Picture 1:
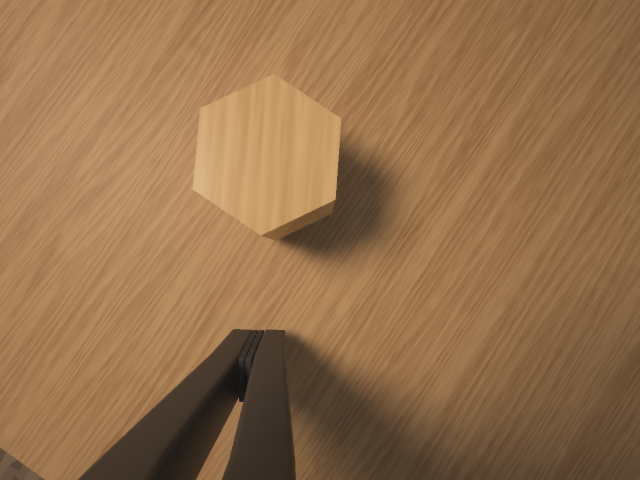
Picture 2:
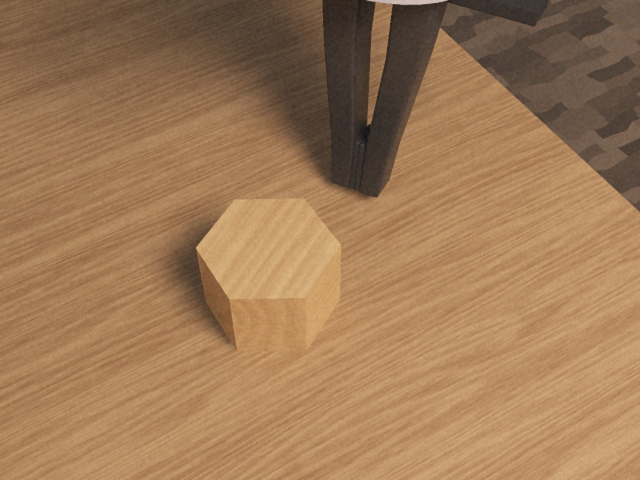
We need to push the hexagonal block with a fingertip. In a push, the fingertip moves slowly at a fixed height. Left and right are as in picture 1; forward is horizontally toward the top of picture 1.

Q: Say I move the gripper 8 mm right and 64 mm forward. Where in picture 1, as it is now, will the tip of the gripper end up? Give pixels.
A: (278, 195)

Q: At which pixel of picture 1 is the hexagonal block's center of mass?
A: (274, 168)

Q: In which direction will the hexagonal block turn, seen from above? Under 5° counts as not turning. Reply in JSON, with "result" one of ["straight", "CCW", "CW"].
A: {"result": "straight"}

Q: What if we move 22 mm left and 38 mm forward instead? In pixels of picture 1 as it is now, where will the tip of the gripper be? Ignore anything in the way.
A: (206, 256)
